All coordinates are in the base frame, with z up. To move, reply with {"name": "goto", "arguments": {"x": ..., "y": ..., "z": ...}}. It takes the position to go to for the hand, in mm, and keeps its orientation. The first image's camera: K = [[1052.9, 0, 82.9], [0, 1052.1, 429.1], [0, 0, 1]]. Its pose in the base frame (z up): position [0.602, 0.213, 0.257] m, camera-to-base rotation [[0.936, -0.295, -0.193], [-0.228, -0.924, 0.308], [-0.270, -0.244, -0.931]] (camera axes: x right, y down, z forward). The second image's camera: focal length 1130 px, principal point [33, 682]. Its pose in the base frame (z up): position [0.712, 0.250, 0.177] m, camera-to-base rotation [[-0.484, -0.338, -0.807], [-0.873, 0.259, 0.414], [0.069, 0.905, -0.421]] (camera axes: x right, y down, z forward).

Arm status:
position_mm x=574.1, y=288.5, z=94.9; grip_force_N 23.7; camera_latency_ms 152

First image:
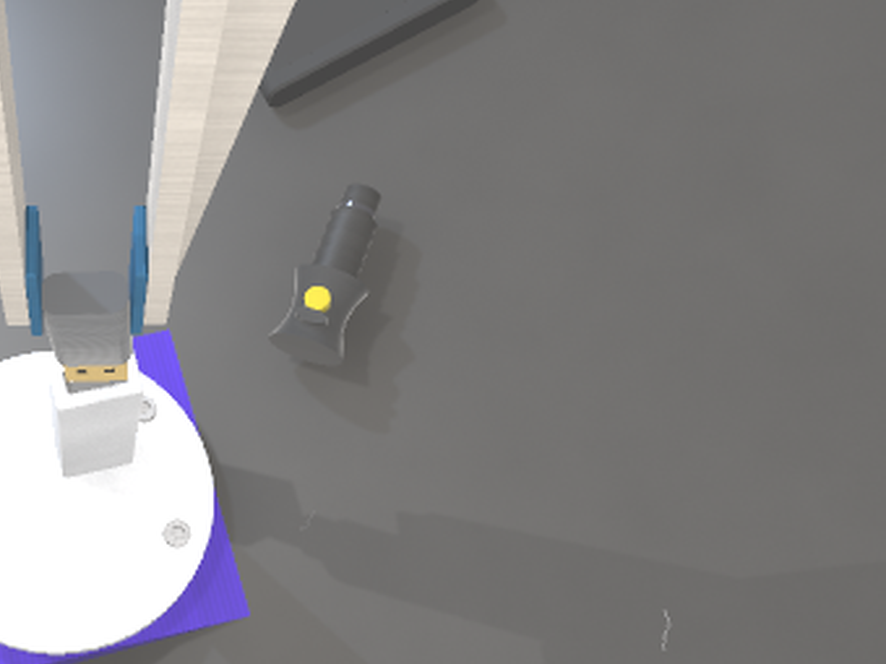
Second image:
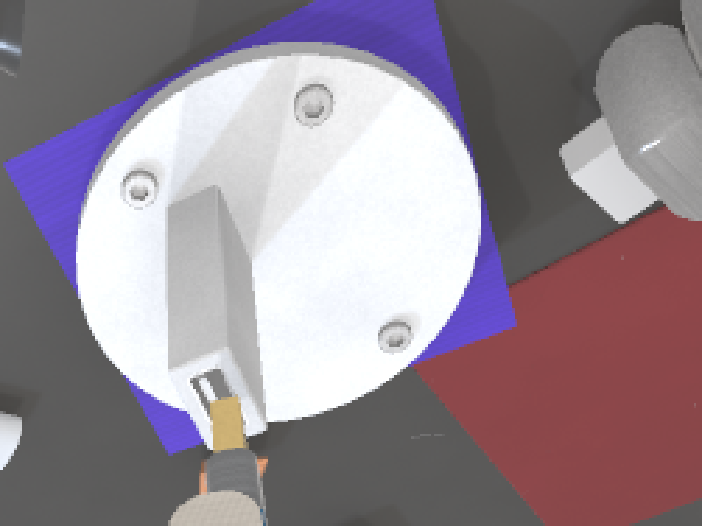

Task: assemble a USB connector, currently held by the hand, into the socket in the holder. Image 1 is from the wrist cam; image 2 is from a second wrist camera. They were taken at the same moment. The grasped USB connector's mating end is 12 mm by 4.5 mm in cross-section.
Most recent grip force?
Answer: 23.7 N
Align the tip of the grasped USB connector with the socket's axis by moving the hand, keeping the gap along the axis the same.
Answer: {"name": "goto", "arguments": {"x": 574.1, "y": 290.0, "z": 94.9}}
